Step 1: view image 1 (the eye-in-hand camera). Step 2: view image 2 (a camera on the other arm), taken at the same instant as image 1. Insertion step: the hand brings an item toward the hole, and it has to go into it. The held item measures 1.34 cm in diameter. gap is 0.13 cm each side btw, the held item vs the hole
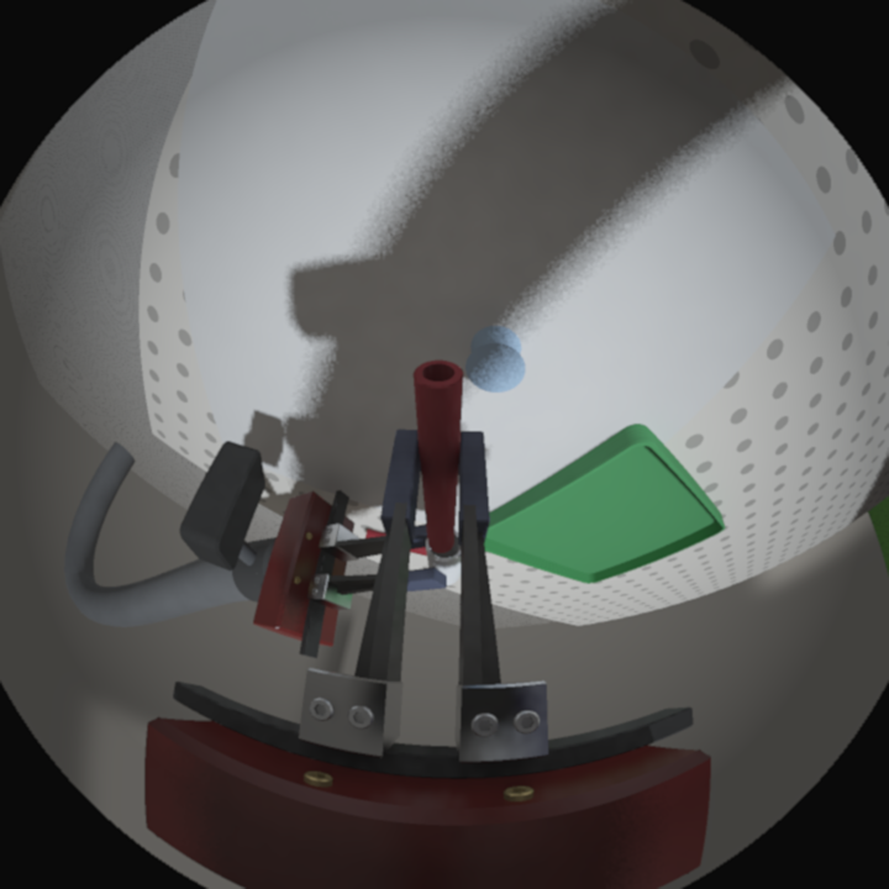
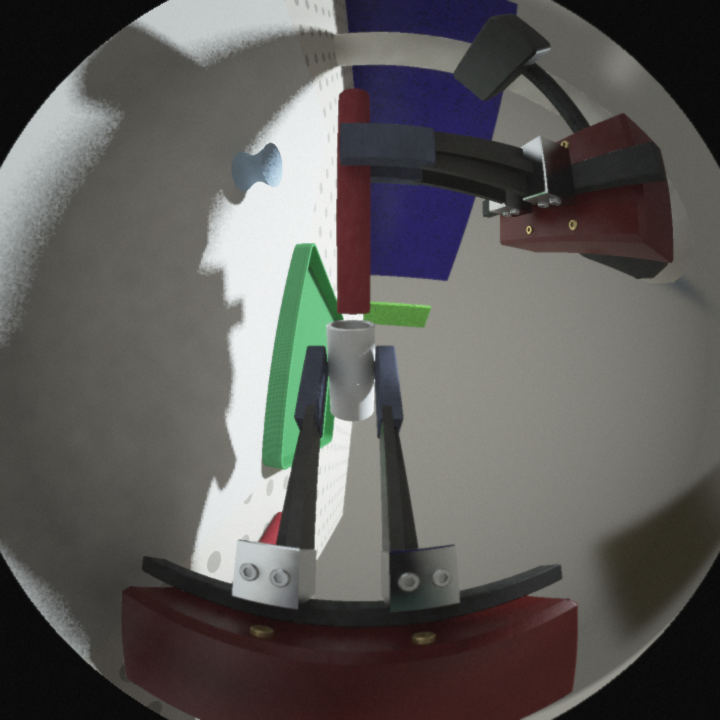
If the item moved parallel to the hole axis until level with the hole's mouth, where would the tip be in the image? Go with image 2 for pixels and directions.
(353, 325)
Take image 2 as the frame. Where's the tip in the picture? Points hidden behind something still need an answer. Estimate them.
(353, 311)
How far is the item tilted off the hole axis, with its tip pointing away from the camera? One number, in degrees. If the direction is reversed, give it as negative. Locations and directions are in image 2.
0
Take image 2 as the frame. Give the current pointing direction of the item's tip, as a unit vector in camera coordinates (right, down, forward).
[0.00, 0.94, 0.35]
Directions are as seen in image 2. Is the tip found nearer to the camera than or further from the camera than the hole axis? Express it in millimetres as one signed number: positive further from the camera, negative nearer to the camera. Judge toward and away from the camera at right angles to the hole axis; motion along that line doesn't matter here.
-2.1
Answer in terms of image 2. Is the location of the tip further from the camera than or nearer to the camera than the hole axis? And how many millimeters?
Nearer, 2.1 mm
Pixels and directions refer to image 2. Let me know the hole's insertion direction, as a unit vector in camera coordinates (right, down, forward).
[0.00, 0.94, 0.35]
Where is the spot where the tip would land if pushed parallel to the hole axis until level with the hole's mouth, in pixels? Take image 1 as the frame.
(441, 545)
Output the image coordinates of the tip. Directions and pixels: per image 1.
(441, 541)
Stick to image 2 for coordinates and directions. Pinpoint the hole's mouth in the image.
(350, 324)
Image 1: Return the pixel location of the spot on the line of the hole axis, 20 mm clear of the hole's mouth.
(445, 526)
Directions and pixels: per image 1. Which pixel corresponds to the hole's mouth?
(445, 543)
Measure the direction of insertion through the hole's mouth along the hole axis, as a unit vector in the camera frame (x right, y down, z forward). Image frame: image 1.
[0.00, 0.68, 0.73]
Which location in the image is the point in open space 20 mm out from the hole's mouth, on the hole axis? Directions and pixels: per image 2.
(350, 276)
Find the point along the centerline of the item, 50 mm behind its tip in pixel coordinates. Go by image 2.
(353, 190)
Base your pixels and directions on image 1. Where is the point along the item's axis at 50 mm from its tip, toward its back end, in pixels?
(440, 484)
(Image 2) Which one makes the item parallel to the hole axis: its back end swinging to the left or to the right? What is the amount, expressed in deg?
0 degrees
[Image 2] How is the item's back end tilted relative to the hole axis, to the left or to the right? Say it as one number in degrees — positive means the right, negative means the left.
0
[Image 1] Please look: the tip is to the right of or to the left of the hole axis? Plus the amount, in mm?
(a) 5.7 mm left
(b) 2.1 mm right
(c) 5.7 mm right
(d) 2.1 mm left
d
